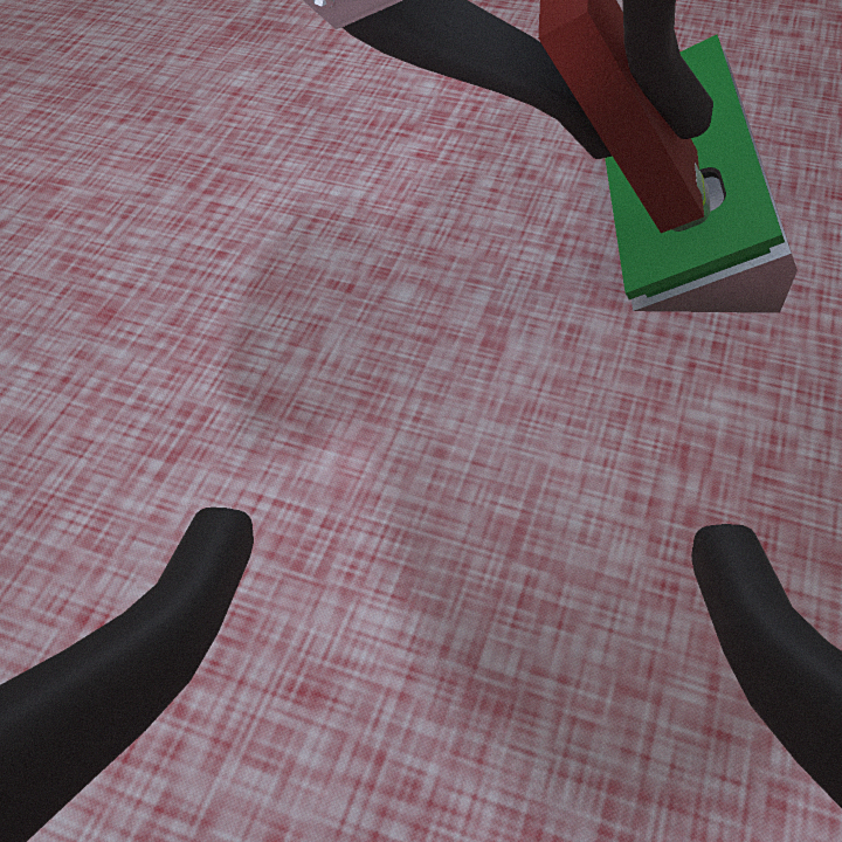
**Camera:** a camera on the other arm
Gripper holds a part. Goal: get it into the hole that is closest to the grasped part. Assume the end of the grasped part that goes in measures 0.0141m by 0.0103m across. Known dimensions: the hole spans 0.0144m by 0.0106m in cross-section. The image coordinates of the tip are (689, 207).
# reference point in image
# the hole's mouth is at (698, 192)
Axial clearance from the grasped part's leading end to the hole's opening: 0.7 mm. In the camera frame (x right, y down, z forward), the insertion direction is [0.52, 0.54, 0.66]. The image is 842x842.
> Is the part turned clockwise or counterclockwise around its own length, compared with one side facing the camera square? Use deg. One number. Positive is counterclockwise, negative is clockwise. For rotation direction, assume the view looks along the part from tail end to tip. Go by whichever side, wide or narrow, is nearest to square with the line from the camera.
-16
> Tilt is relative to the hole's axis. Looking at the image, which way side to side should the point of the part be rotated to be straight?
Left
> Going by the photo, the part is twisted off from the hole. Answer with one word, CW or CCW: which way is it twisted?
CW
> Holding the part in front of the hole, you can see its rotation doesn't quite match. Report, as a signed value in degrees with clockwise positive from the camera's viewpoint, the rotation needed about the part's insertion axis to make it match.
-5 degrees
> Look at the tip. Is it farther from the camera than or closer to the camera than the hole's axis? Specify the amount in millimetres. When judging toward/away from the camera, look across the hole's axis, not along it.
5 mm closer
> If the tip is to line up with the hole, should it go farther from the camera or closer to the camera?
Farther
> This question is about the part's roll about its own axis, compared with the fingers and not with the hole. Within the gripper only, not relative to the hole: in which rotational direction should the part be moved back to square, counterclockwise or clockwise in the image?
Clockwise
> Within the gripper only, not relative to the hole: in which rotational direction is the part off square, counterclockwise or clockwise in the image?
Counterclockwise
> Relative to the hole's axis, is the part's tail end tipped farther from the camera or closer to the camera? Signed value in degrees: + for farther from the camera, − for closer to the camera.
-1
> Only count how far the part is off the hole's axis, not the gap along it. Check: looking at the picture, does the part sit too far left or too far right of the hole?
Too far left
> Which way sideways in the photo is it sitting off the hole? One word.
left
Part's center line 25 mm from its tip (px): (645, 132)
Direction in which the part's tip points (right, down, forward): [0.58, 0.51, 0.64]
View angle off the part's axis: 50°
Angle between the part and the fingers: 12°
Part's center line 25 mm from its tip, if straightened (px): (652, 127)
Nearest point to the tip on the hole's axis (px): (697, 190)
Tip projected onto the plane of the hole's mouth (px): (690, 210)
